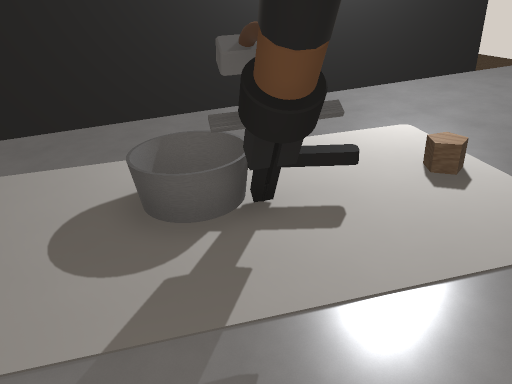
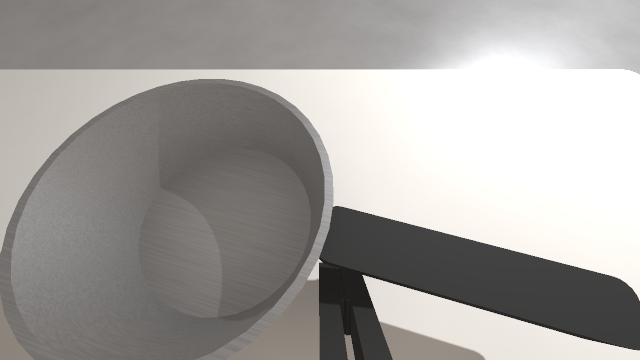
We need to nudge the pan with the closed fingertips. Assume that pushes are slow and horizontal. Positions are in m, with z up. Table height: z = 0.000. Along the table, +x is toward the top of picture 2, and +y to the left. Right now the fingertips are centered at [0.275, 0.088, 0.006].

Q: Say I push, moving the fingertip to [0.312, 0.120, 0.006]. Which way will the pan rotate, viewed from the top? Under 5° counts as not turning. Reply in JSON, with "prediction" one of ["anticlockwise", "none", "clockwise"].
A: {"prediction": "anticlockwise"}

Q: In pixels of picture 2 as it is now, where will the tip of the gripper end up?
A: [284, 208]

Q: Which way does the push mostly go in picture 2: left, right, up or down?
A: up

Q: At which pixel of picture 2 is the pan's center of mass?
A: [229, 215]

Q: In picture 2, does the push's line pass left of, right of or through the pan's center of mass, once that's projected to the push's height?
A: Right of it
